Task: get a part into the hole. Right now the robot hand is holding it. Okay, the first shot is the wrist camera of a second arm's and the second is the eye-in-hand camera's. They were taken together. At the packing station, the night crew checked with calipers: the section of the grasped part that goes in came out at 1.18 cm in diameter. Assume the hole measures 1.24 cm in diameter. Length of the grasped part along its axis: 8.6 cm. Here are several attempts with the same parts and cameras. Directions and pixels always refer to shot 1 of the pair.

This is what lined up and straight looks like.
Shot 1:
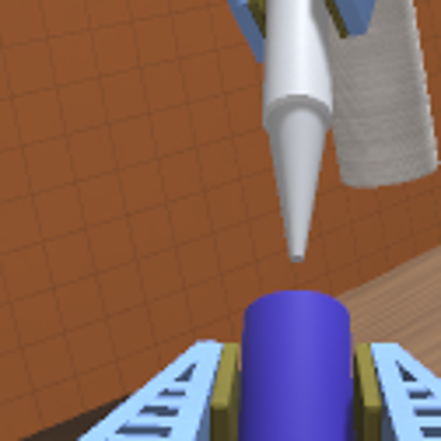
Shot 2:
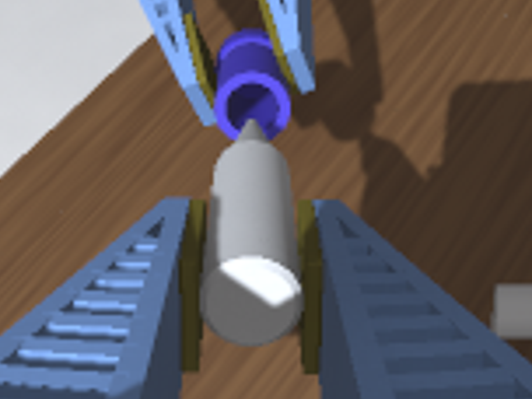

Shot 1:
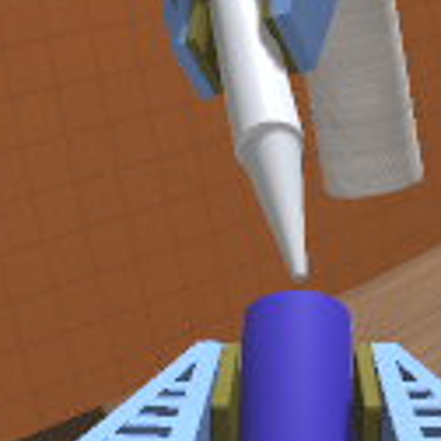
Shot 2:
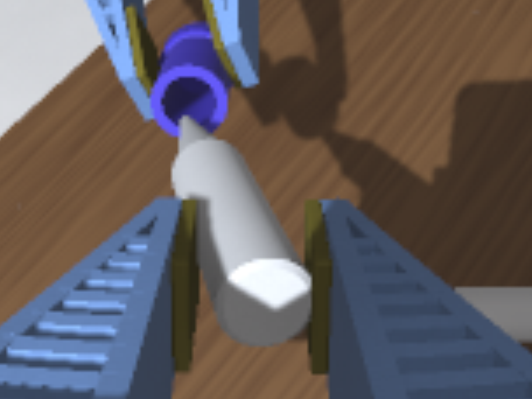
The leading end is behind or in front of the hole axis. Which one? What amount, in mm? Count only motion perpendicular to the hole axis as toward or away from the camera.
behind, 1.4 mm

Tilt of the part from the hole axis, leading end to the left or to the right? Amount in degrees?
right, 10°

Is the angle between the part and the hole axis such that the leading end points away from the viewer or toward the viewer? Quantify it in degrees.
toward, 5°

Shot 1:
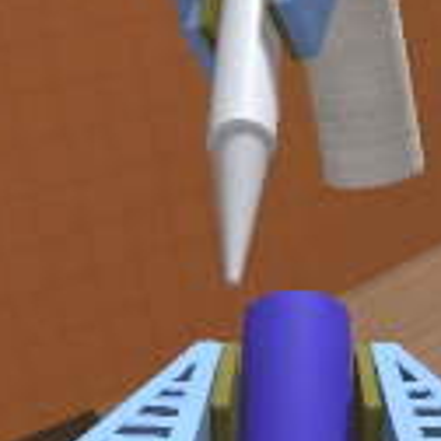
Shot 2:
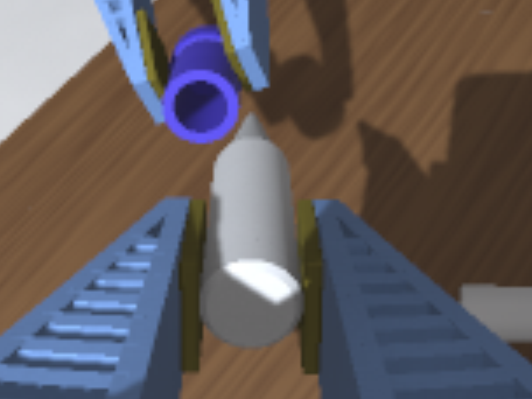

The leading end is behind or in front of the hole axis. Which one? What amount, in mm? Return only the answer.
behind, 4.3 mm

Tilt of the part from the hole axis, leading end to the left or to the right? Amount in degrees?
0°

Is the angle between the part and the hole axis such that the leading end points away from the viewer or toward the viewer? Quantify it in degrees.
toward, 1°

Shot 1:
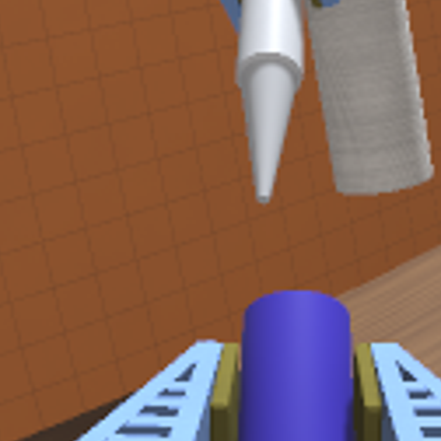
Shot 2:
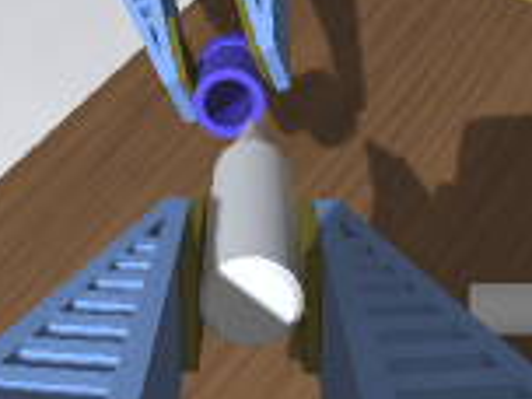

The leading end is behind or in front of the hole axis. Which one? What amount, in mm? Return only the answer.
behind, 0.5 mm

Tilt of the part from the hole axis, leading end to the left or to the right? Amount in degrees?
0°

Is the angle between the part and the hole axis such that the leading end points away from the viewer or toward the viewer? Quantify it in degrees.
toward, 2°

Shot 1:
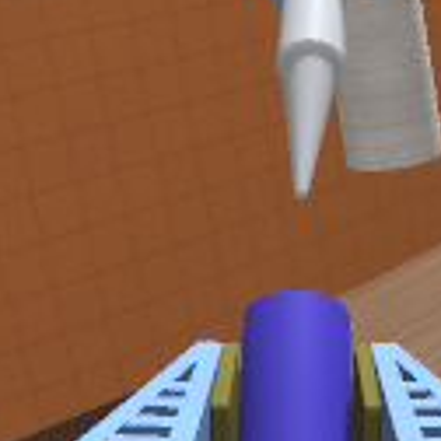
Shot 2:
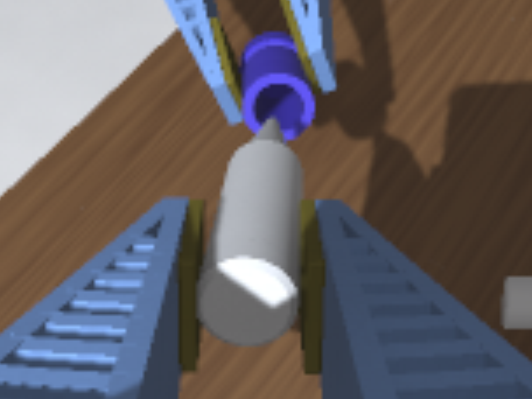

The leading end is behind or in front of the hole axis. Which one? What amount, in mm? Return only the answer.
in front, 3.7 mm

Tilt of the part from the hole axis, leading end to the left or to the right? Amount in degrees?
left, 3°

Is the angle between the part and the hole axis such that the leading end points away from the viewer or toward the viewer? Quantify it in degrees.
away, 1°

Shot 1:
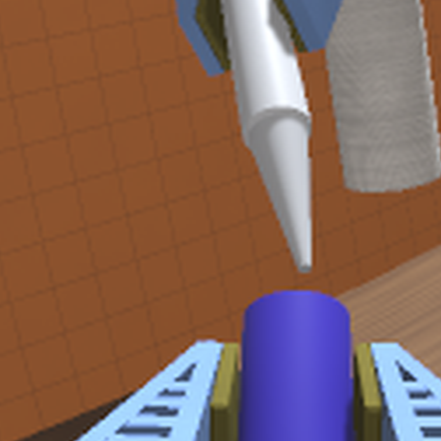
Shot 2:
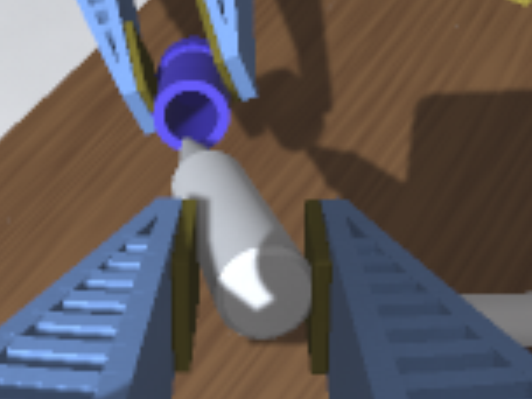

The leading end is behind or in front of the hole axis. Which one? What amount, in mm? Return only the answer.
behind, 2.3 mm

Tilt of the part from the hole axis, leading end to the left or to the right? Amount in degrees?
right, 9°

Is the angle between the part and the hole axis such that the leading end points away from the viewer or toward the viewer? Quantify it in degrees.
0°
